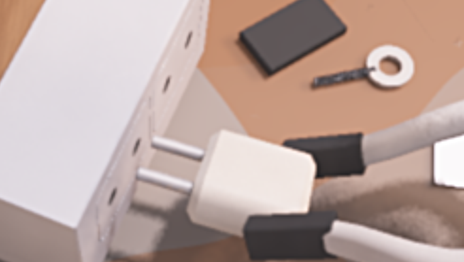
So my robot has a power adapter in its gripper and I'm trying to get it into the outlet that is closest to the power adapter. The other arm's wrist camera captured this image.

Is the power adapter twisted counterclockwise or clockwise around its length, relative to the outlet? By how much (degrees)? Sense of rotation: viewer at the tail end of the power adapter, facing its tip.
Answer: 28° clockwise
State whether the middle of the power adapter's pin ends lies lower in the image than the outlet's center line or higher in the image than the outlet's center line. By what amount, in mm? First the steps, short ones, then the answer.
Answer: Tip at (144, 156), outlet at (124, 171)
Gap along the axis ≈ 3.7 mm
Pushed straight in, it lands at (134, 152)
Its miss has a component of 21.3 px toward the top of the picture
Scale that way ≈ 3.15 px/mm
Offset = 21.3 / 3.15 = 6.8 mm
Answer: 6.8 mm higher
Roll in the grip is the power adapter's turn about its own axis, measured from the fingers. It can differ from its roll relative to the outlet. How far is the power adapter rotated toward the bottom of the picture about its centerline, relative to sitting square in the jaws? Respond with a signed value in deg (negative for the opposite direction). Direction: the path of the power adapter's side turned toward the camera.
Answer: 0
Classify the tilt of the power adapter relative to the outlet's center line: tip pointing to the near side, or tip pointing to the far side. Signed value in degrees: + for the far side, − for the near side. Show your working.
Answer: If it were straight, the power adapter would be seen about 80° from end-on
It's seen about 84° from end-on
Its tail end leans 84 - 80 = 4° to the far side, so its tip points to the near side
Answer: -4
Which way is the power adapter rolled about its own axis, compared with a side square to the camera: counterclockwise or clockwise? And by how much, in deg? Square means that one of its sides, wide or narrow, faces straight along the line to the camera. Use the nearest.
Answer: 36° counterclockwise
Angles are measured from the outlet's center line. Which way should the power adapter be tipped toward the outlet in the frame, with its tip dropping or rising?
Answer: rising
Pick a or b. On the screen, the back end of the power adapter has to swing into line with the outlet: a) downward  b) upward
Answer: a
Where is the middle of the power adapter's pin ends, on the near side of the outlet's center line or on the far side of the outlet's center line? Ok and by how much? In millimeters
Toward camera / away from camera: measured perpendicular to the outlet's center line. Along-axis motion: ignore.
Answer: Hard to tell from this view: probably between 4.0 mm to the near side and 9.0 mm to the far side. I'd look again from closer, or from another side.
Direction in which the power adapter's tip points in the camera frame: [-0.95, -0.29, 0.08]
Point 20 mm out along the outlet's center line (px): (182, 194)
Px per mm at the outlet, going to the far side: 0.6
